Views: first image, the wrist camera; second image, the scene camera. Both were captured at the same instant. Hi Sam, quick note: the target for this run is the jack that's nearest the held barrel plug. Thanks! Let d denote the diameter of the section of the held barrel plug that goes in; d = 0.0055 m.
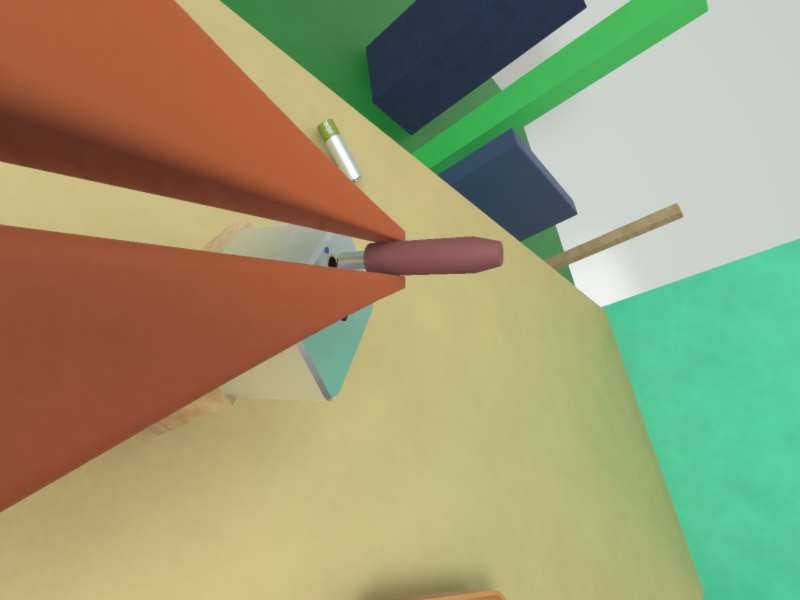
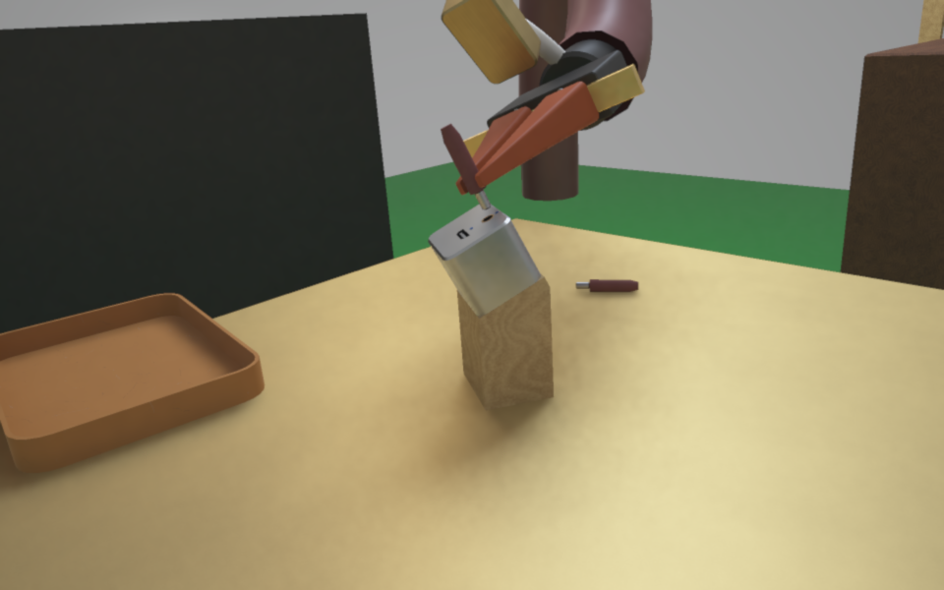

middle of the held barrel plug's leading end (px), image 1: x=340, y=261
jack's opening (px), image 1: x=332, y=265
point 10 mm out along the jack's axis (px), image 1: x=361, y=263
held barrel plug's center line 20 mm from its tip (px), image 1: x=399, y=258
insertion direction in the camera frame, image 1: [-0.95, 0.03, 0.32]
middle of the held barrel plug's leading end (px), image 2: x=487, y=208
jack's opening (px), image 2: x=487, y=218
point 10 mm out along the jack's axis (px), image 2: x=479, y=203
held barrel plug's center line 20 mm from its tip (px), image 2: x=470, y=175
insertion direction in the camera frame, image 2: [0.47, 0.78, 0.40]
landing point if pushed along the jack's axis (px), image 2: x=491, y=215
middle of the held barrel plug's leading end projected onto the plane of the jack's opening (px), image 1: x=327, y=262

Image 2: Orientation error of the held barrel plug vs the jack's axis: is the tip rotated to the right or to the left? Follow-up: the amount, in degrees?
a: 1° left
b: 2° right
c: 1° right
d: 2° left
d

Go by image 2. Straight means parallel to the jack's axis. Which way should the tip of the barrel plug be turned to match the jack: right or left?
Right

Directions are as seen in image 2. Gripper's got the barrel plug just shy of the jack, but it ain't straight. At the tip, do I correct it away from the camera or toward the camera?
Away

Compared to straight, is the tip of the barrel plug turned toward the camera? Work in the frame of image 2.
Yes

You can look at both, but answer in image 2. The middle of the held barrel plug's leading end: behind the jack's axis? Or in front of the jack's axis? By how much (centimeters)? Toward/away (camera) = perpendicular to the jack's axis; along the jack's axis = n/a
behind, 0.20 cm

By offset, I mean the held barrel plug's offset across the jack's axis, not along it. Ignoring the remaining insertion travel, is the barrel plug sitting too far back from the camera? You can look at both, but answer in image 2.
Yes.

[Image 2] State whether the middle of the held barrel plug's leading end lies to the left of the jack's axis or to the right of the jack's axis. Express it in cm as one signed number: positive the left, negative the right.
-0.24

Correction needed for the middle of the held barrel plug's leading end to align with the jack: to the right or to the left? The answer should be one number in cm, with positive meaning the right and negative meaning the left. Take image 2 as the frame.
-0.24
